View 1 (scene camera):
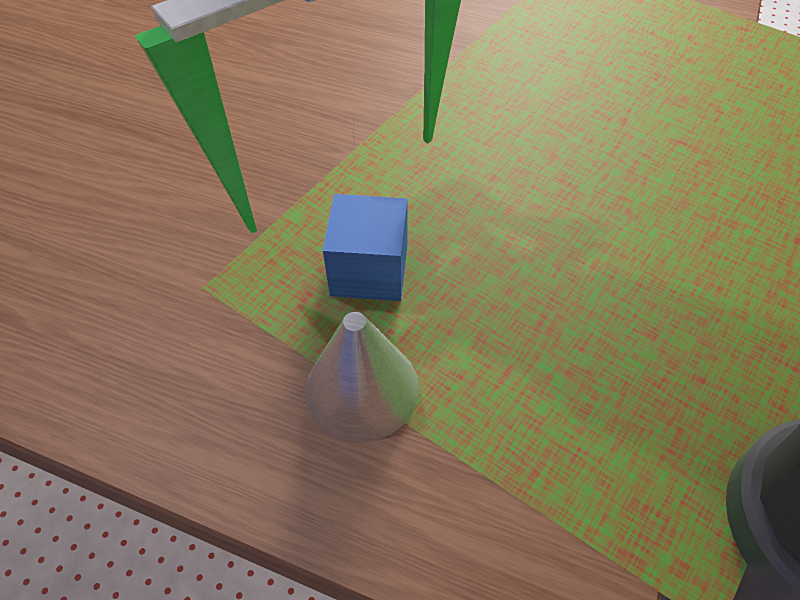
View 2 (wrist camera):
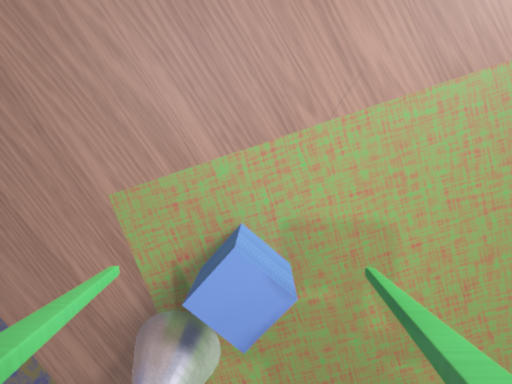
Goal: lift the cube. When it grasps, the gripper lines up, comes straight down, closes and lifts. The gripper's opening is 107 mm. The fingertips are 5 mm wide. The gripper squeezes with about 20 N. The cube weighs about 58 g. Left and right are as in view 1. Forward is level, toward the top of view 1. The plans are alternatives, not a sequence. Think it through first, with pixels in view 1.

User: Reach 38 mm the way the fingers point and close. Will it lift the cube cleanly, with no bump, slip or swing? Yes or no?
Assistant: Open fingertips: (268, 274) and (423, 190)
Their height above the table: 13 mm
Way in: clear.
The fingers overlap it by 27 mm from their tips.
They meet a corner or a slope.
That's too steep for friction to hold.
Answer: No

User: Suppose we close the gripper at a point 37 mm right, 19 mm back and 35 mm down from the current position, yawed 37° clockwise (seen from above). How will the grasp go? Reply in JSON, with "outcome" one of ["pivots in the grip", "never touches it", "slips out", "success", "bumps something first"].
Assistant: Open fingertips: (319, 252) and (511, 254)
Their height above the table: 16 mm
Way in: clear.
The fingers overlap it by 25 mm from their tips.
Width at the pads: 39 mm
Once gripped, the pads press on it head-on.
Weight: about 58 g
Center of mass: (368, 248), 0 mm horizontally from the middle of where it's gripped
The pads can hold that.
Answer: {"outcome": "success"}
